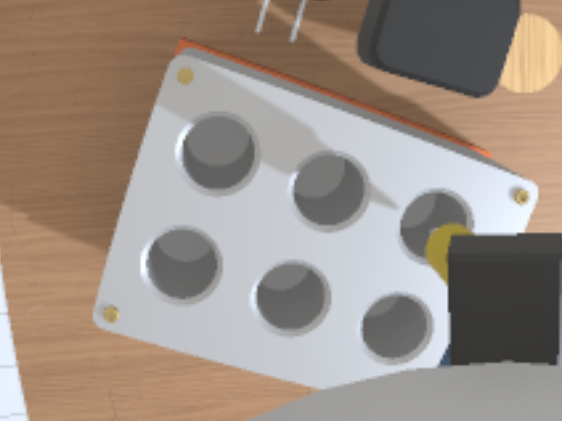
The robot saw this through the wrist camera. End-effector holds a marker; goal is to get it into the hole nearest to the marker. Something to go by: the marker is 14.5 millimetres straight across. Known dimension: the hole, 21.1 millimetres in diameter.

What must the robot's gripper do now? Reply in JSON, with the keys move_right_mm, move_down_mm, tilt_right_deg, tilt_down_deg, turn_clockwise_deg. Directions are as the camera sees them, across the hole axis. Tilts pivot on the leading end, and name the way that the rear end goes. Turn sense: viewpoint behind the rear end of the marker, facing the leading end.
{"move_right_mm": 2.5, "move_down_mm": 0.9, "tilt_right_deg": 0, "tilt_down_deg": 0, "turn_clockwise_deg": 0}

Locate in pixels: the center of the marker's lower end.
(433, 230)

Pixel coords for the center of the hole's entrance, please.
(435, 227)

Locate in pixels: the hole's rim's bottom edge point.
(436, 260)

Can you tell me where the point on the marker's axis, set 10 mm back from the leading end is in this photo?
(441, 239)

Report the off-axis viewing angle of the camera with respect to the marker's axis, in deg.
21°

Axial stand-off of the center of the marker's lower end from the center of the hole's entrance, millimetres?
6.7 mm

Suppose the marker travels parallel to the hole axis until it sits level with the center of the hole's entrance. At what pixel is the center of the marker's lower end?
(427, 225)

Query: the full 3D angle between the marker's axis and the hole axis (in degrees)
0°
